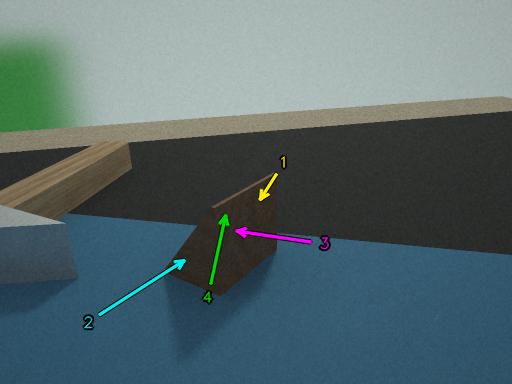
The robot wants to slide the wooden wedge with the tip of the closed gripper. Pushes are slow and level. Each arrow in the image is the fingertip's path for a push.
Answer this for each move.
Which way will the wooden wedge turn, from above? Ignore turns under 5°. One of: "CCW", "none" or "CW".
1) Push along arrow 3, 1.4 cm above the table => CCW
